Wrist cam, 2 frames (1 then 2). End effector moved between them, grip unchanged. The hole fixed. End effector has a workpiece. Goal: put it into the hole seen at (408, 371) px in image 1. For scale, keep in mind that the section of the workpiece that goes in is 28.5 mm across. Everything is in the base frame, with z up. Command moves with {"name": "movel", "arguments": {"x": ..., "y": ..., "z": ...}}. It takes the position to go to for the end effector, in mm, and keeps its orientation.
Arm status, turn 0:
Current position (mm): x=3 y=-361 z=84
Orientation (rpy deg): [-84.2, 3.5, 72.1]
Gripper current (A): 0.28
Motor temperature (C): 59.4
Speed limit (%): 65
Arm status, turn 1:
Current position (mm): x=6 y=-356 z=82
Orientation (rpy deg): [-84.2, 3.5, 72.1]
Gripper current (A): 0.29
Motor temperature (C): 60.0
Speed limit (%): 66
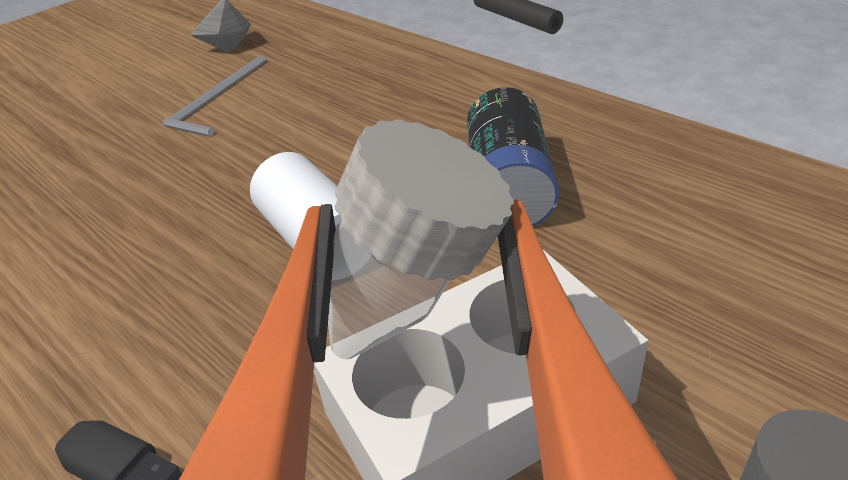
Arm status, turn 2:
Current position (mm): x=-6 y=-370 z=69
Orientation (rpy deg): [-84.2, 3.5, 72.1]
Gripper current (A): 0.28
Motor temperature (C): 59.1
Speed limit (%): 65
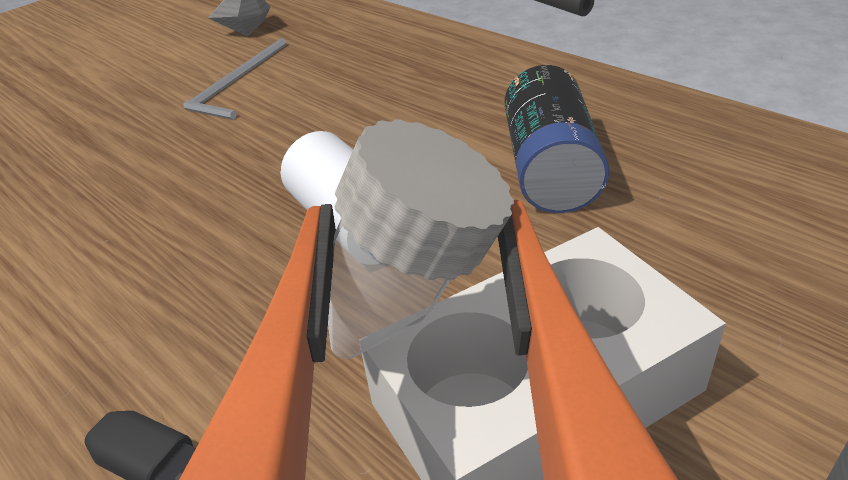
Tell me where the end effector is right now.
x=-6 y=-370 z=69
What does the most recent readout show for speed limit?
65%
